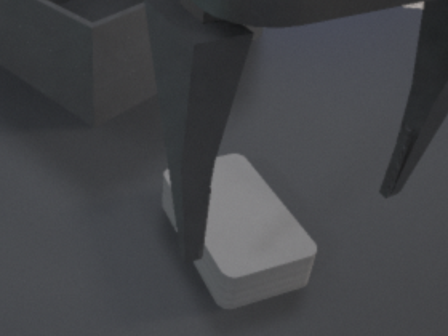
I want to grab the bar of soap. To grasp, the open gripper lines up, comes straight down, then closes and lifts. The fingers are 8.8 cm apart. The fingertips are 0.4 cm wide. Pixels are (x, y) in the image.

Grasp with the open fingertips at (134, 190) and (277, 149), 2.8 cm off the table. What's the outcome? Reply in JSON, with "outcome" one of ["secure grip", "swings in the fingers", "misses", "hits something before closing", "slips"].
{"outcome": "misses"}
